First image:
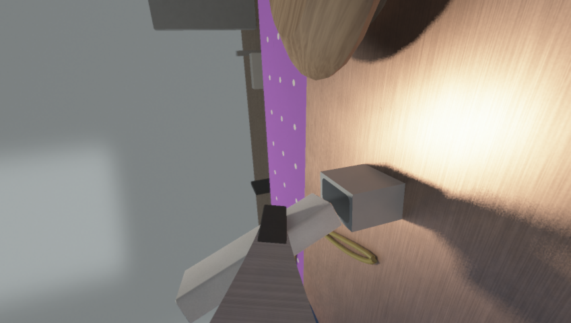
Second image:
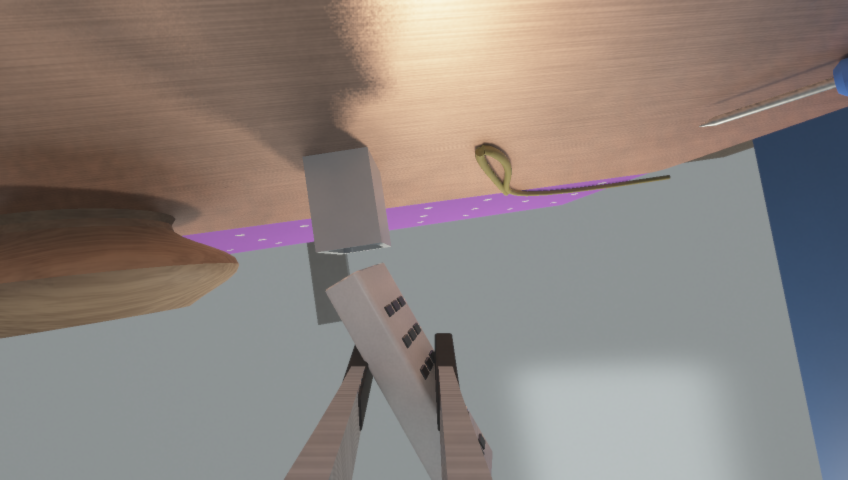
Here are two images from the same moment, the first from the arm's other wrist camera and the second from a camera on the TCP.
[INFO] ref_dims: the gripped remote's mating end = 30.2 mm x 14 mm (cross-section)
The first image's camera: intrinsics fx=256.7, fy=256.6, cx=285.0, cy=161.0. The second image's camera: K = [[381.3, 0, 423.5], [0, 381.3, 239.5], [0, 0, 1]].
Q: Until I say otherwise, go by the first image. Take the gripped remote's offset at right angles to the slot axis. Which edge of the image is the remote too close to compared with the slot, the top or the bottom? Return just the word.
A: bottom
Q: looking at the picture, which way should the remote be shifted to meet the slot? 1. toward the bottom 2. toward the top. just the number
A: 2
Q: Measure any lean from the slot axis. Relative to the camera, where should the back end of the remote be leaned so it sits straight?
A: Toward the camera
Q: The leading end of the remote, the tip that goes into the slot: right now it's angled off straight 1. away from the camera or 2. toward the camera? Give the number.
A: 2
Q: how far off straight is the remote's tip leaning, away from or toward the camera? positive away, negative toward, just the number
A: -10°
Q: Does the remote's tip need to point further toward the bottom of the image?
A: Yes
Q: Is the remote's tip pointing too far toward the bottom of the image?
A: No
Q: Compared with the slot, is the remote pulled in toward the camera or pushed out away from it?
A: Pulled in
